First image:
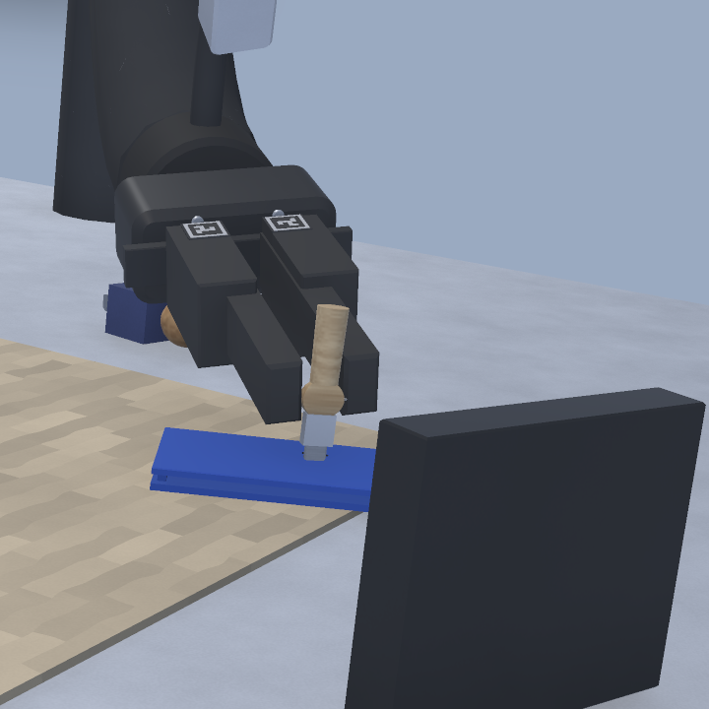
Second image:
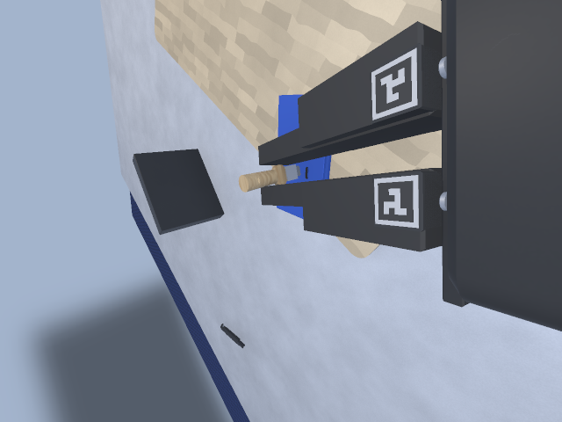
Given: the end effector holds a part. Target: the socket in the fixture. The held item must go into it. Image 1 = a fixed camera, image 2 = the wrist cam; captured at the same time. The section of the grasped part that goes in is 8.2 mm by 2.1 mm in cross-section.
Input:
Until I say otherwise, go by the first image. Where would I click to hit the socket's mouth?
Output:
x=315, y=454
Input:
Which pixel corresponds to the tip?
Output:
x=314, y=459
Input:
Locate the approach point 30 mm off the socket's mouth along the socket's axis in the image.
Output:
x=324, y=373
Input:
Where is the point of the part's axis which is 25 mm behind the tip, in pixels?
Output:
x=322, y=391
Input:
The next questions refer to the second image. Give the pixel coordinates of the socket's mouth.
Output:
x=307, y=172
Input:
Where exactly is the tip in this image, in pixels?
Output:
x=299, y=170
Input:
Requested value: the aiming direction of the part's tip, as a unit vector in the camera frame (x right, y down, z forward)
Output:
[0.70, -0.26, 0.66]
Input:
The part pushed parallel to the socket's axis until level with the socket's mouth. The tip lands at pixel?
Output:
x=299, y=170
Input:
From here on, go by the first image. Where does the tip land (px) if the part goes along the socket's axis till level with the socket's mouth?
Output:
x=314, y=460
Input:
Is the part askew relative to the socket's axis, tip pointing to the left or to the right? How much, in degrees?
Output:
1 degree left
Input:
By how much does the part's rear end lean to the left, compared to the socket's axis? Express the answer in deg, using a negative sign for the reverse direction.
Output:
-1
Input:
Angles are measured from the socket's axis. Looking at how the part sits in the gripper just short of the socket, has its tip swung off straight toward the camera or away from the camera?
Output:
Its tip has swung 3° toward the camera.
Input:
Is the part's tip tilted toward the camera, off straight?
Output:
Yes.
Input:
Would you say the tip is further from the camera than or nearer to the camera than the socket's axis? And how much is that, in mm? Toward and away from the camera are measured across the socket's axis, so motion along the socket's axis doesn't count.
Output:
8.1 mm nearer
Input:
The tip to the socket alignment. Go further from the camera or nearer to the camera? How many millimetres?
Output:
8.1 mm further
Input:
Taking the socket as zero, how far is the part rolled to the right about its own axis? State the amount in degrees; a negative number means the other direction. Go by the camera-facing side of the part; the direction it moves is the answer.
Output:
16
